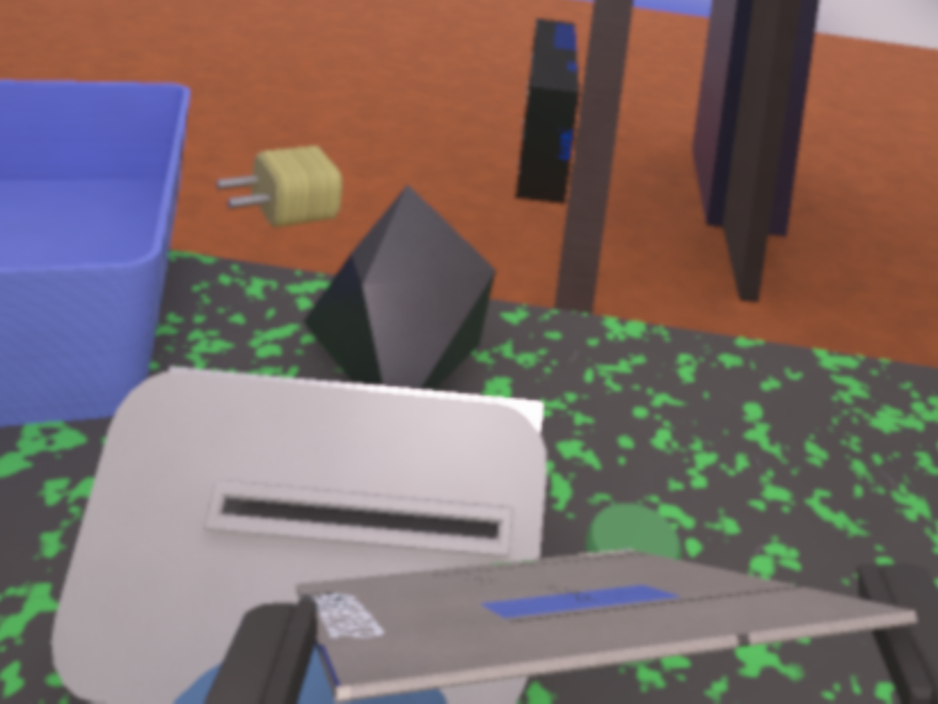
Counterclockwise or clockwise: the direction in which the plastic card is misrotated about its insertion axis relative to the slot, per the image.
counterclockwise
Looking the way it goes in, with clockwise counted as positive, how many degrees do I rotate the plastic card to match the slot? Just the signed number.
+7.8
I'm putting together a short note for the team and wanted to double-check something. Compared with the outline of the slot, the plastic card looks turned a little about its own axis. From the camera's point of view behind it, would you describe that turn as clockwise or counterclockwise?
Counterclockwise
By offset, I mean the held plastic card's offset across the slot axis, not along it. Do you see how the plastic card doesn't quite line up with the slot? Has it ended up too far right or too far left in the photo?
It's ended up too far right.
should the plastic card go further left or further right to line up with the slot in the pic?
further left
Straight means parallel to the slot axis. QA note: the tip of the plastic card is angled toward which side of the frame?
Left
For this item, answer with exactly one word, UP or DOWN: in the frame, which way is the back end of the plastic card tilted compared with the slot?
UP
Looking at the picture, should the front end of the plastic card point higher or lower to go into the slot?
higher
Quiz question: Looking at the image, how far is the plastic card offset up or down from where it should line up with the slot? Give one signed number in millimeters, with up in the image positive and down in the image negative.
-2.6 mm
